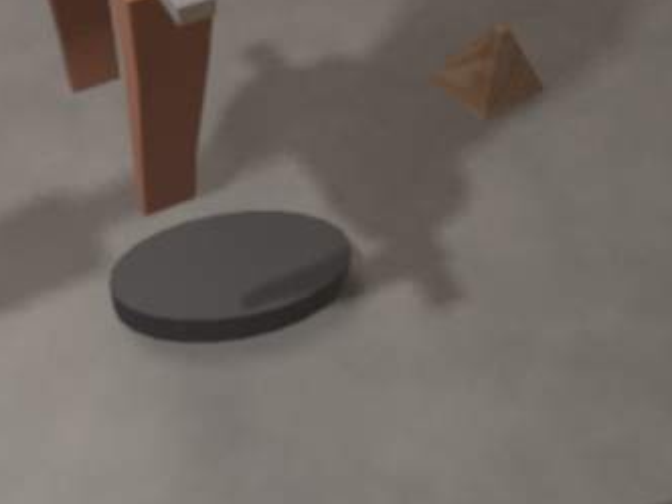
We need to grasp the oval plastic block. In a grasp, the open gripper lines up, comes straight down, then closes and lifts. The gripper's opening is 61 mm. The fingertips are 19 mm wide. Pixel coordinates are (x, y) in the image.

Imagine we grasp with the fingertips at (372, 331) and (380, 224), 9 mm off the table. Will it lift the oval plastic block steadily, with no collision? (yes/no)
no
